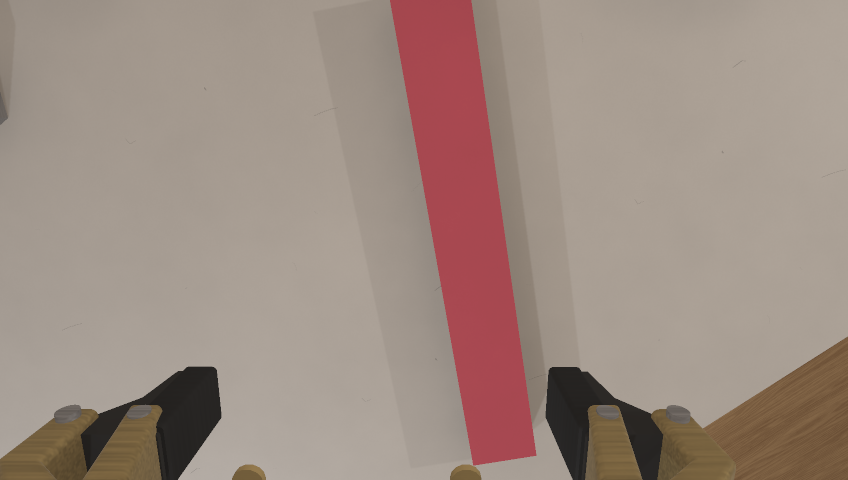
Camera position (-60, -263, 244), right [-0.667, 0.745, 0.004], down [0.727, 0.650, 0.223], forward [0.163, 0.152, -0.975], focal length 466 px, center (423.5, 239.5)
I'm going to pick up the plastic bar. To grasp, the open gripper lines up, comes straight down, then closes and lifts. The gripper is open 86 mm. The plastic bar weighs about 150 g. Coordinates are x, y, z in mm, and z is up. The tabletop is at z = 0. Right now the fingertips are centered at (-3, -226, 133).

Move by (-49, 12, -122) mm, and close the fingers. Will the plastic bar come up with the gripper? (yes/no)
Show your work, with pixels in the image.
Open fingertips: (398, 210) and (568, 210)
Their height above the table: 11 mm
Way in: clear.
The fingers overlap it by 9 mm from their tips.
Width at the pads: 36 mm
Once gripped, the pads press on it about 5° from head-on.
Weight: about 150 g
Center of mass: (469, 246), 20 mm horizontally from the middle of where it's gripped
The pads can hold that.
Answer: yes

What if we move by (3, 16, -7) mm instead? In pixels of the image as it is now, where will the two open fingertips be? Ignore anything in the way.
(269, 420) and (571, 420)

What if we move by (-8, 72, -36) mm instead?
(438, 441) and (676, 441)

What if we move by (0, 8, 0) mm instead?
(244, 410) and (567, 411)

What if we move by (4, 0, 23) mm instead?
(164, 462) and (560, 462)
